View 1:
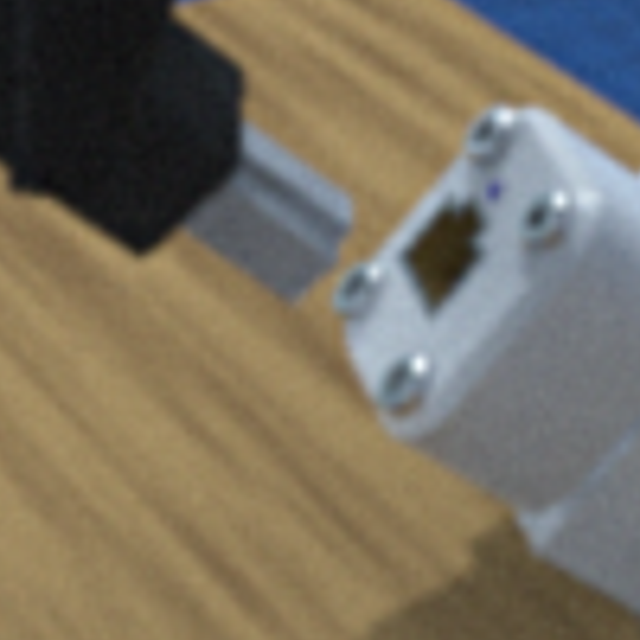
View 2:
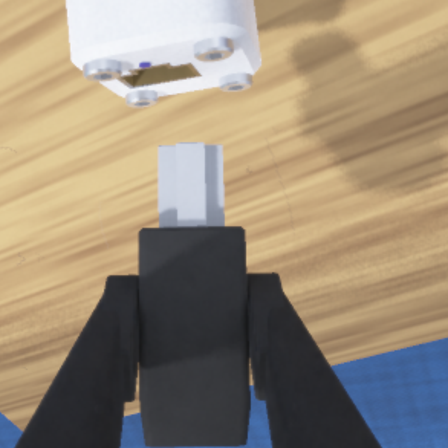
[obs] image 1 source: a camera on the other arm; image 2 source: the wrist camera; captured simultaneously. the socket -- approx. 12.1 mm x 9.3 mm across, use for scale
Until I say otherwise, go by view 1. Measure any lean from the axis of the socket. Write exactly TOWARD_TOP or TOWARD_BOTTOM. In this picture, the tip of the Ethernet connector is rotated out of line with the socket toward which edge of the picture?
TOWARD_BOTTOM

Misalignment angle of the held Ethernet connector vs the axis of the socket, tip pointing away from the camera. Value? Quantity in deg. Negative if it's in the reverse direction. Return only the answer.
-4

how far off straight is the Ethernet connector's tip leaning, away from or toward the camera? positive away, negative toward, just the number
-4°

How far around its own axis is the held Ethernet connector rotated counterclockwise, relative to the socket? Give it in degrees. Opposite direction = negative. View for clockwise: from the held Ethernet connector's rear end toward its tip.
-13

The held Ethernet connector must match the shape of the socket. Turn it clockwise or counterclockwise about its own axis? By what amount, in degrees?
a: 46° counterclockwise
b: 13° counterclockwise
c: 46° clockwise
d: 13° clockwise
b

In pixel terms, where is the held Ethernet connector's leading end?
(316, 250)

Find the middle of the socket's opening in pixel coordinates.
(441, 256)

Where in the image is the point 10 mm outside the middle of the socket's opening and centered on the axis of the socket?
(366, 207)

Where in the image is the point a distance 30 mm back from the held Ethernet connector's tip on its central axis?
(67, 73)

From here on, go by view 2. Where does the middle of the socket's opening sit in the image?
(159, 76)

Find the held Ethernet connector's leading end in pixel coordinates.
(190, 147)

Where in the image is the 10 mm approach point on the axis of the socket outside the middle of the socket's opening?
(164, 130)

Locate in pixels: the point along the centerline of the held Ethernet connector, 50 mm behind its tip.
(195, 431)

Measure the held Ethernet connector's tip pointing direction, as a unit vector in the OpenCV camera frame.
[-0.02, -0.99, 0.14]

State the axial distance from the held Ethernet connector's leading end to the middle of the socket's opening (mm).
12.8 mm

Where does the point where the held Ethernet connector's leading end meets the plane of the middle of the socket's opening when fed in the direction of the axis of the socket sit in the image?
(182, 81)

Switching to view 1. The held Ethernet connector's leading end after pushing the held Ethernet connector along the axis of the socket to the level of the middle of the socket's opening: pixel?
(414, 311)

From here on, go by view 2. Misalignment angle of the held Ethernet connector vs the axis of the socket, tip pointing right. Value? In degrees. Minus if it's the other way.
5

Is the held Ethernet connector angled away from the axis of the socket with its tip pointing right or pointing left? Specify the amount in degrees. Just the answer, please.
Right, 5°
